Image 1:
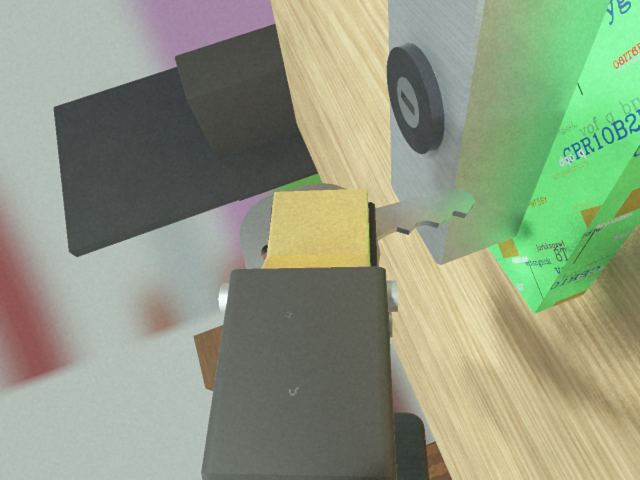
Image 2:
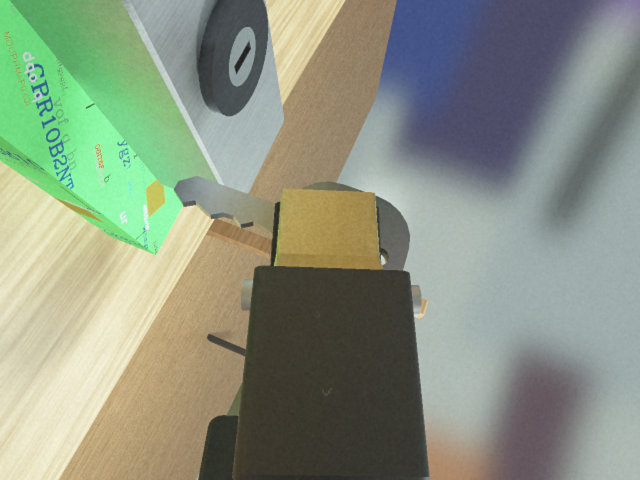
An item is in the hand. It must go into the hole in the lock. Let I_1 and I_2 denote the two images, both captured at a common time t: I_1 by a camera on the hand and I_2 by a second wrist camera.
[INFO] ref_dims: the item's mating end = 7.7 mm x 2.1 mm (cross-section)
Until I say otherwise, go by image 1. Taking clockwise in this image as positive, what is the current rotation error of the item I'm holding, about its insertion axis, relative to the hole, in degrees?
+8°

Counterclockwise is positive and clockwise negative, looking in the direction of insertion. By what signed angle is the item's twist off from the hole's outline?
-8°

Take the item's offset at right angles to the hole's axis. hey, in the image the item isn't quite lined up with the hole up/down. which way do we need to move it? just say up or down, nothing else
up

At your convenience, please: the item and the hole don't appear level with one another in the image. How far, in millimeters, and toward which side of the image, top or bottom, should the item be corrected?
Toward the top, 27.3 mm

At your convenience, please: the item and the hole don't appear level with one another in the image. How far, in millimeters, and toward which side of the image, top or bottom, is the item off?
Toward the bottom, 27.3 mm

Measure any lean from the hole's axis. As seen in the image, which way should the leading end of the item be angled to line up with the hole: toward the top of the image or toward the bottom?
top

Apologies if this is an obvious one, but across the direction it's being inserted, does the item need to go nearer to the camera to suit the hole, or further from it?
further

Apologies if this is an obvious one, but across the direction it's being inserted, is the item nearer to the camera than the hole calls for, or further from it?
nearer

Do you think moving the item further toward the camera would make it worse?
Yes
